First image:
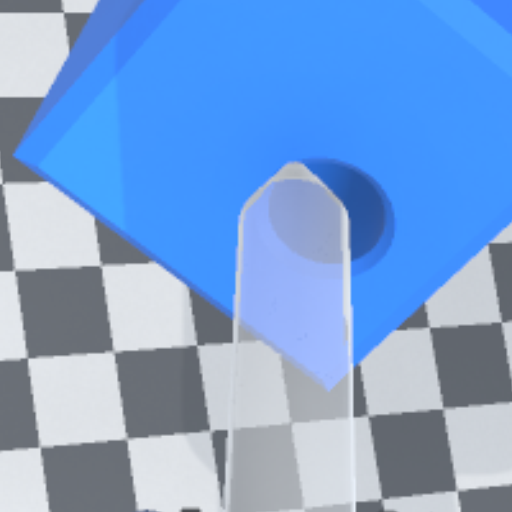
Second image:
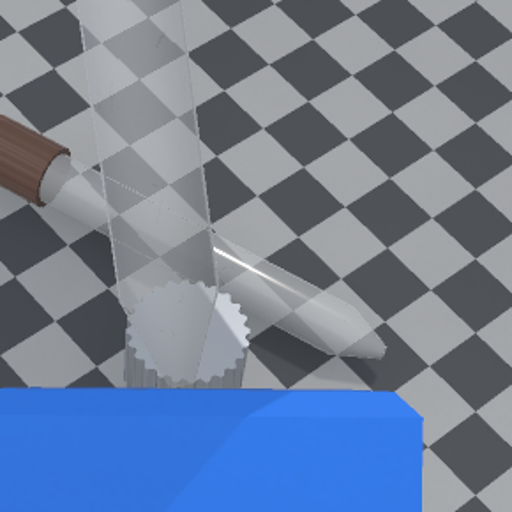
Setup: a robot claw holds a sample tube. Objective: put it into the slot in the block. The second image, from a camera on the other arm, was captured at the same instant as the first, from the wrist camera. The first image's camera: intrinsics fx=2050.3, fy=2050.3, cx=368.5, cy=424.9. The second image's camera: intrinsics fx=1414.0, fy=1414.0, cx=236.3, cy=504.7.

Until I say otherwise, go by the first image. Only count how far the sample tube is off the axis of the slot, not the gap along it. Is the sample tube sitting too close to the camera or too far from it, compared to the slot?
Too close
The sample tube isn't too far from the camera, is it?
No, it isn't.
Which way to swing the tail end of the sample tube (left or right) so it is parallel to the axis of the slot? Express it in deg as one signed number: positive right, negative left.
-9
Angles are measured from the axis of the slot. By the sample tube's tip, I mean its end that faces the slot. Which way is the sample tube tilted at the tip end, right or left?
Left
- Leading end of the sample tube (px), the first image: (294, 173)
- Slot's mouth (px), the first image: (325, 219)
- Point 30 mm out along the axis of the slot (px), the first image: (270, 404)
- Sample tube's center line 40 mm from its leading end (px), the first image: (290, 440)
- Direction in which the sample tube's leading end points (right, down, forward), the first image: [-0.02, -0.63, 0.78]
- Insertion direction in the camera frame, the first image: [0.14, -0.60, 0.79]
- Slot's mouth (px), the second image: (129, 388)
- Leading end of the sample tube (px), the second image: (181, 385)
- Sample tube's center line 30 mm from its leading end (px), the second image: (140, 82)
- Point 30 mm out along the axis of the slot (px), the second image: (129, 91)
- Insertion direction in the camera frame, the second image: [-0.01, 1.00, 0.09]
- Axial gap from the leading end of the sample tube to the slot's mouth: 0.4 mm
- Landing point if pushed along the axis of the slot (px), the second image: (181, 388)
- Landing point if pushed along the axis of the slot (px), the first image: (295, 171)
